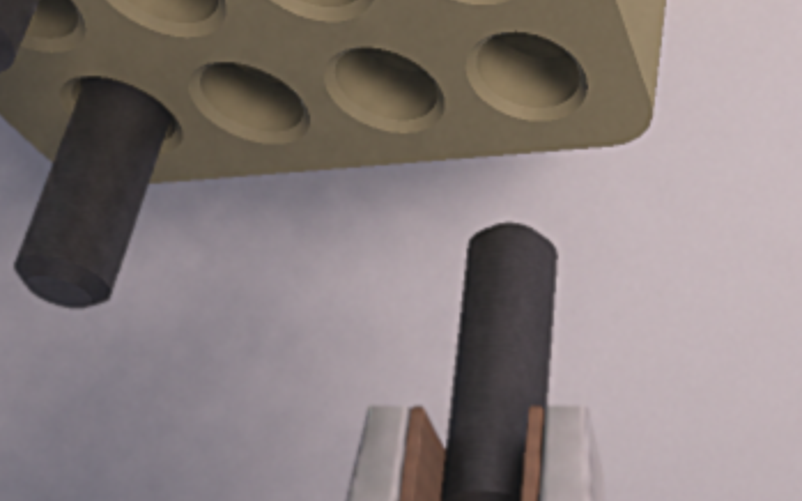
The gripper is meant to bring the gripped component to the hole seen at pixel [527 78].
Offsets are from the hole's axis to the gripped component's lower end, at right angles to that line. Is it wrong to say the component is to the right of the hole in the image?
No
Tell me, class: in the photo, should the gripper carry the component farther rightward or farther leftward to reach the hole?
It should carry it farther leftward.
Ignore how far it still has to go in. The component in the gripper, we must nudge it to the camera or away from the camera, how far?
To the camera, 6.1 mm.
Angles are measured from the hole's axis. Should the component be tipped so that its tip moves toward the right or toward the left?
Its tip should move toward the right.
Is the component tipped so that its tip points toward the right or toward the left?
Its tip points toward the left.
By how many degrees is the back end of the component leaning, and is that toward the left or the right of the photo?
3.7°, toward the right.
